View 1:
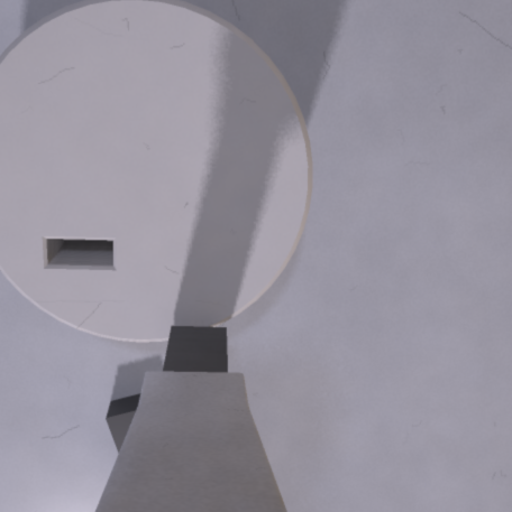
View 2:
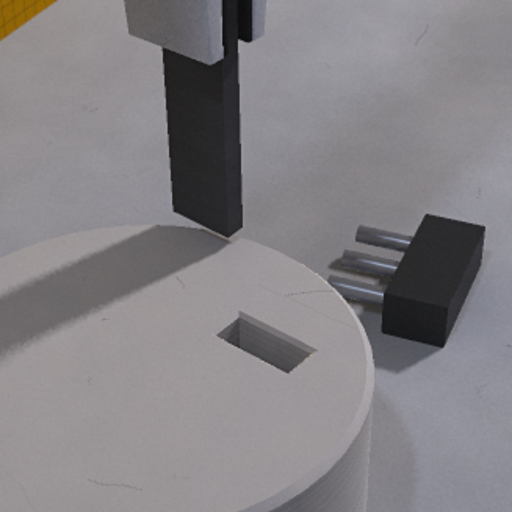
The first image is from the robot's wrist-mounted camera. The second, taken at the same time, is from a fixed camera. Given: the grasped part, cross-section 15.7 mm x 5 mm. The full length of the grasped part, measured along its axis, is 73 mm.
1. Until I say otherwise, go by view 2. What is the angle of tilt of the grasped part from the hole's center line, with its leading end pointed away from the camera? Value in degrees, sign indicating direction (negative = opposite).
+2
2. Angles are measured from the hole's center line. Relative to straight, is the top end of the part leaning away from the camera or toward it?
It leans 2 degrees toward the camera.
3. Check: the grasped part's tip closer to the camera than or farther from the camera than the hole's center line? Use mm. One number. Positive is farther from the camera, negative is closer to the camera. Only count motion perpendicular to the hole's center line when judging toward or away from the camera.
+38
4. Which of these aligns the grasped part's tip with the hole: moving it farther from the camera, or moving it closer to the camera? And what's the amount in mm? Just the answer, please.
38 mm closer
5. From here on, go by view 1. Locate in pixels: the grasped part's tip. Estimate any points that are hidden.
[198, 333]
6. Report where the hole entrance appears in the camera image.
[79, 253]
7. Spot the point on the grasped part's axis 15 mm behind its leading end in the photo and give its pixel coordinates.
[197, 353]
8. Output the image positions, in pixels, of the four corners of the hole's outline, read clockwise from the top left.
[45, 239], [112, 241], [113, 267], [47, 265]
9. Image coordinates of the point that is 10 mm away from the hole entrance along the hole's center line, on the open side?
[73, 264]
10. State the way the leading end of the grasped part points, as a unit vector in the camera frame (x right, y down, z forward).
[0.00, -0.30, 0.95]
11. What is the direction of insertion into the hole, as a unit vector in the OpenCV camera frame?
[-0.01, -0.34, 0.94]
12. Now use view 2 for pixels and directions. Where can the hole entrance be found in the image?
[262, 341]
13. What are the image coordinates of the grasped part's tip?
[207, 222]
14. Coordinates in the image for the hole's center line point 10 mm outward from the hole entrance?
[262, 301]
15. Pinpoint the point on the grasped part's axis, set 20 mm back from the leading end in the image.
[204, 145]
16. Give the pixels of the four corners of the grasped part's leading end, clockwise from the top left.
[179, 214], [188, 207], [237, 230], [227, 237]
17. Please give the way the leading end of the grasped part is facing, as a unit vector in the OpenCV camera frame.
[0.02, 0.77, 0.64]
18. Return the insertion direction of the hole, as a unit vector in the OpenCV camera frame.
[0.01, 0.79, 0.61]
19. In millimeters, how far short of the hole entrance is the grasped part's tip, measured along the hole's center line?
2 mm
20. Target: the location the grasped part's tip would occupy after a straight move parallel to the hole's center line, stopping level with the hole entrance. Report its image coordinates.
[208, 229]
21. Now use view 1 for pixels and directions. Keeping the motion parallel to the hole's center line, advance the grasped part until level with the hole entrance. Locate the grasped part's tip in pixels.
[198, 331]
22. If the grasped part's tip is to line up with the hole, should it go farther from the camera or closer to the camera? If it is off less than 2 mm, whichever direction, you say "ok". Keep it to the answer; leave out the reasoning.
Closer
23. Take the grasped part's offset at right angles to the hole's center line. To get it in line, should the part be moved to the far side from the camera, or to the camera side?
To the camera side, 13 mm.
